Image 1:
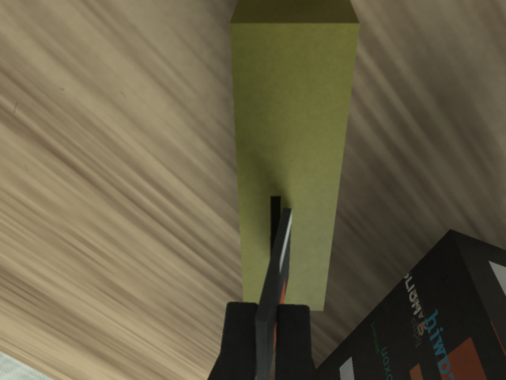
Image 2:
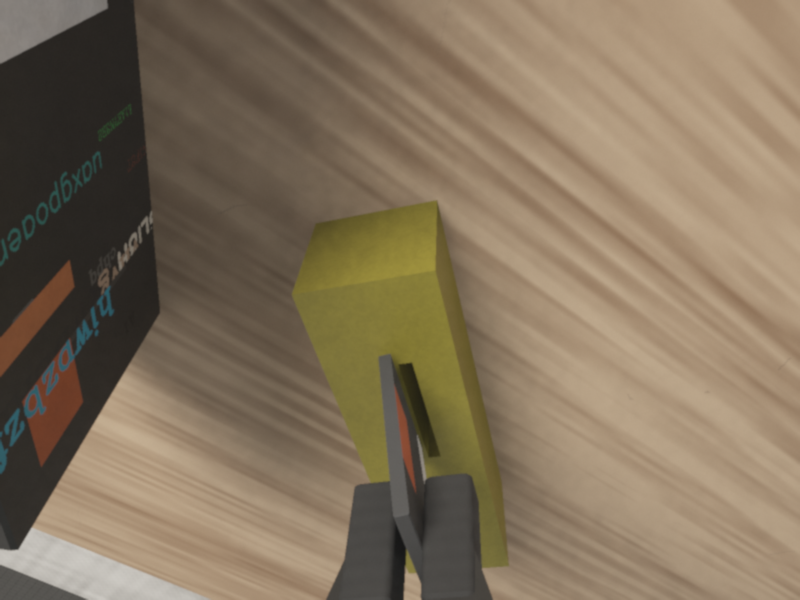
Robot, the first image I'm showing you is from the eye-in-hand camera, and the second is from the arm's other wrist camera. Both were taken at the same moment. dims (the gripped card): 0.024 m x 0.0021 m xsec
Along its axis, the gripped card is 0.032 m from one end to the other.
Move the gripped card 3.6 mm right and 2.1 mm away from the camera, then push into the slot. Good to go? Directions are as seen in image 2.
No. Tilt the gripped card's back end 8 degrees left and 2 degrees away from the camera, pivoting on its leading end. Then make that move, and push it straight in.
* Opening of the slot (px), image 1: (275, 234)
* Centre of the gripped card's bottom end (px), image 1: (286, 244)
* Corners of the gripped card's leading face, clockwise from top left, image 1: (283, 207), (292, 208), (288, 276), (281, 275)
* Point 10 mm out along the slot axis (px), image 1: (273, 264)
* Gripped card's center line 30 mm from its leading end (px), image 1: (262, 348)
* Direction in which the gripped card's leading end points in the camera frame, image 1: [0.22, -0.59, 0.78]
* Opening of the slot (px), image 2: (420, 413)
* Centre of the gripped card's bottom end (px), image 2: (401, 404)
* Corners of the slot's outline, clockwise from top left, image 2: (398, 364), (412, 362), (440, 456), (428, 457)
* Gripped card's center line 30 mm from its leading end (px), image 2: (420, 554)
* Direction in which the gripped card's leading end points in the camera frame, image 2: [-0.08, -0.57, 0.82]
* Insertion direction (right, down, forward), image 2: [0.07, -0.60, 0.79]
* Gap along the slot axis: 0.3 mm
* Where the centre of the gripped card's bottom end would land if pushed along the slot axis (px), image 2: (401, 403)
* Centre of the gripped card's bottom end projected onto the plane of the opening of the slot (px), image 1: (286, 243)
